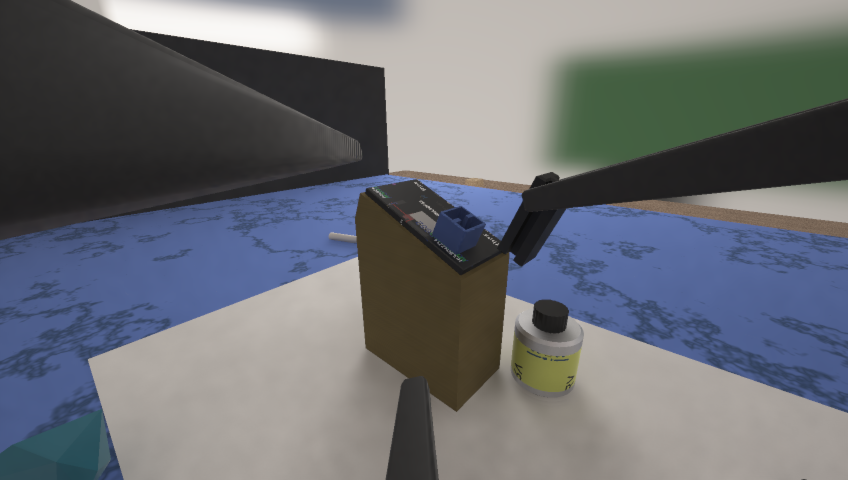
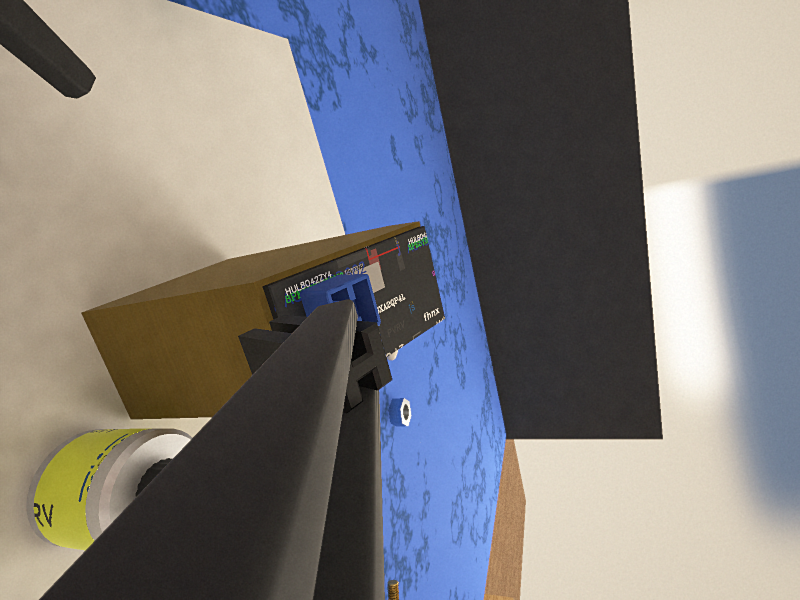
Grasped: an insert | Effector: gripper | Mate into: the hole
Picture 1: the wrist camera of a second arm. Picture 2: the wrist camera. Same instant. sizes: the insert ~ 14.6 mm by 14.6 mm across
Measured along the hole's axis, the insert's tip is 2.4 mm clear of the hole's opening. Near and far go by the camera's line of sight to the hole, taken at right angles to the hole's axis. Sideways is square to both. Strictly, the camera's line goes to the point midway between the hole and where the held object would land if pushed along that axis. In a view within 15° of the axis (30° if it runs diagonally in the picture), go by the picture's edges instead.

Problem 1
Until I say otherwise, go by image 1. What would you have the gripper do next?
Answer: Shift the insert 32.3 mm to the left and 15.0 mm away from the viewer. Then guide it straight in.
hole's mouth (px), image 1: (463, 217)
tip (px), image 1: (515, 254)
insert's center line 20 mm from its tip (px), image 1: (535, 221)
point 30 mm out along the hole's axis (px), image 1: (484, 168)
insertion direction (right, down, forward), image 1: [-0.28, 0.78, 0.56]
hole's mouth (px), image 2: (355, 308)
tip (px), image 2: (268, 348)
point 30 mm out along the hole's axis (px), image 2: (421, 312)
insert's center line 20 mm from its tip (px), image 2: (308, 356)
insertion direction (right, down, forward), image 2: [-0.72, -0.01, 0.69]
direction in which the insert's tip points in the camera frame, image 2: [-0.72, -0.01, 0.69]
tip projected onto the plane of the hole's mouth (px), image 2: (264, 347)
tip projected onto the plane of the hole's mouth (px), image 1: (513, 257)
